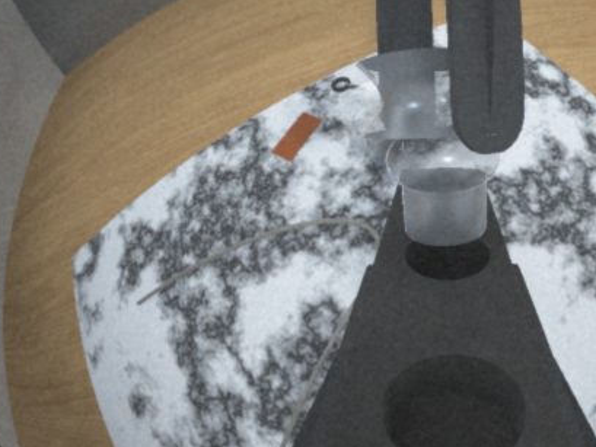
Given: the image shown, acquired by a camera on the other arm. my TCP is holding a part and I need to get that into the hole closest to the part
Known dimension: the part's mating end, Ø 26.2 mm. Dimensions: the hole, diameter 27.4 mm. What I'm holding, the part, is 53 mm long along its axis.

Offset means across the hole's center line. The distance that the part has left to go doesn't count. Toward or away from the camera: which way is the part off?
Away from the camera
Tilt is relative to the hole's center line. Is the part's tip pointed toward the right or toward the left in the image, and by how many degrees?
Toward the right, 3°
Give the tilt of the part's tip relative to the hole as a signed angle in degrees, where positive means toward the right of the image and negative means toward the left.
+3°
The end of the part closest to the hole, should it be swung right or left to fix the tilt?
It should be swung left.
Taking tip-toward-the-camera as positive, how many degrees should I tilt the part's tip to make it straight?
-8 degrees
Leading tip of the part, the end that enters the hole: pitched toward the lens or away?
Toward the lens
